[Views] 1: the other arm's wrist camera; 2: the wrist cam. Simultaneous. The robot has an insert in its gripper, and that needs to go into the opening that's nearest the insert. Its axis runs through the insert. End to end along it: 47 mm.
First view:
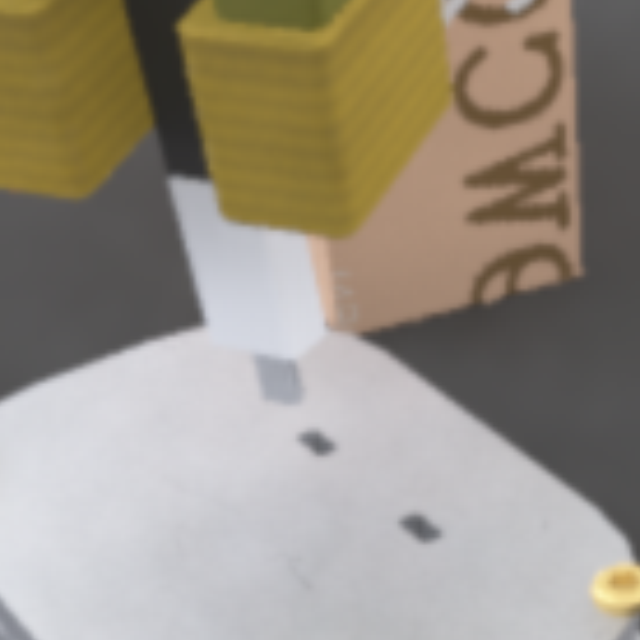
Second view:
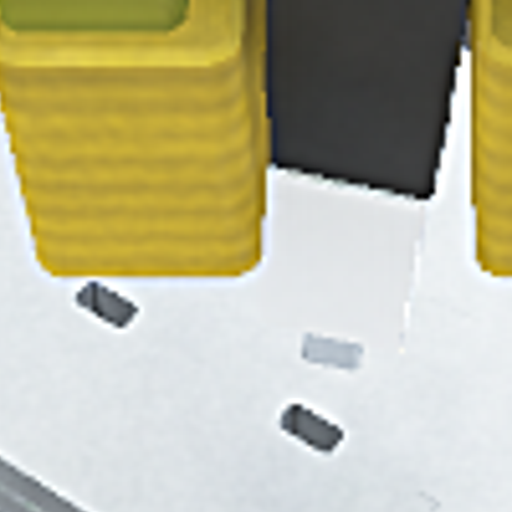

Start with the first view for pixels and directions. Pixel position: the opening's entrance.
(317, 442)

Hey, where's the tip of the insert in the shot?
(284, 398)

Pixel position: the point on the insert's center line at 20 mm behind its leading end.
(230, 179)

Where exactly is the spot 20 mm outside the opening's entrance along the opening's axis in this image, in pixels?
(285, 237)

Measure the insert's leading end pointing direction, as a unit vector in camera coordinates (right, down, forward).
[0.11, 0.76, 0.64]

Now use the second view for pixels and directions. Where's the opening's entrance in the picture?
(310, 428)

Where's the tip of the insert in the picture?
(331, 355)

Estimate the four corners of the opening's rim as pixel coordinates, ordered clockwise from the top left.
(293, 400), (347, 432), (328, 457), (273, 423)

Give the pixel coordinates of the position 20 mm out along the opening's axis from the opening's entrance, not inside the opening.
(299, 246)

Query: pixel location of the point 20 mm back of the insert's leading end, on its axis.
(352, 160)

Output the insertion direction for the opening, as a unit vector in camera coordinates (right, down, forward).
[-0.02, 0.45, 0.89]

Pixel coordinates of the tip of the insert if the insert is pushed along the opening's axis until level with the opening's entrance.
(333, 401)

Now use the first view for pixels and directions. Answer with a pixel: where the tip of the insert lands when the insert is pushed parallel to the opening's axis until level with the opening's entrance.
(293, 452)

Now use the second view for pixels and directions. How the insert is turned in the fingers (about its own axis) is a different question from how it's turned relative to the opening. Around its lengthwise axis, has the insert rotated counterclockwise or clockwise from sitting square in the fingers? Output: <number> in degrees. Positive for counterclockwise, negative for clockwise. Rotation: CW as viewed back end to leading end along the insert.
-11

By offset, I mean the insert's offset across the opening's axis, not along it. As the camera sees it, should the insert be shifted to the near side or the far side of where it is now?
the near side

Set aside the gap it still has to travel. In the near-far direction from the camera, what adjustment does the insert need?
Move it nearer the camera.

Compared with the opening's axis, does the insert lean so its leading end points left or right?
Left

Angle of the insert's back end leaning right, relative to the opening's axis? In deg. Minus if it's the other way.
5

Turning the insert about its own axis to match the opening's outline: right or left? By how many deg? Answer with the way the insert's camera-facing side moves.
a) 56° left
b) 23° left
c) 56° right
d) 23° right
b
